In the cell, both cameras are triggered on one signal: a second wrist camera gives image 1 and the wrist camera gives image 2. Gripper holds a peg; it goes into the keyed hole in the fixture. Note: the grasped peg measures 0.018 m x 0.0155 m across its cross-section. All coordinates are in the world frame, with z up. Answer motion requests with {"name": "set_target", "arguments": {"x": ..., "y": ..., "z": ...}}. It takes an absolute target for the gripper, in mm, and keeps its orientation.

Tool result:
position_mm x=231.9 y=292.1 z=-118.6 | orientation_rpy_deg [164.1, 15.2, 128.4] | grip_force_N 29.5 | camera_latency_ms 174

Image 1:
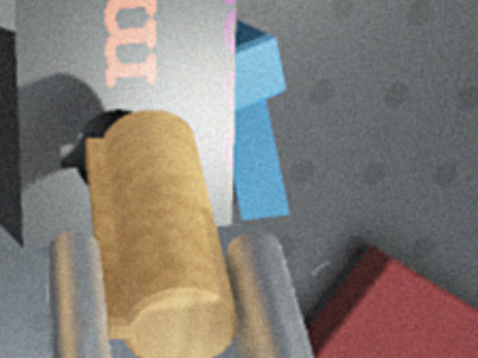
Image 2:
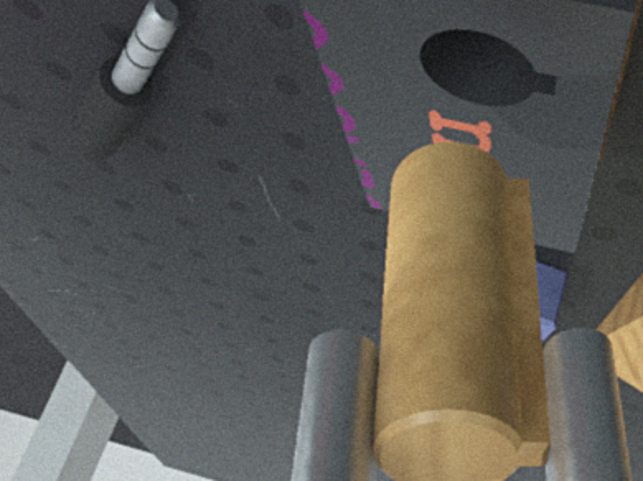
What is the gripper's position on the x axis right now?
231.9 mm
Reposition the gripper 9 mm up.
{"name": "set_target", "arguments": {"x": 231.9, "y": 292.1, "z": -109.6}}
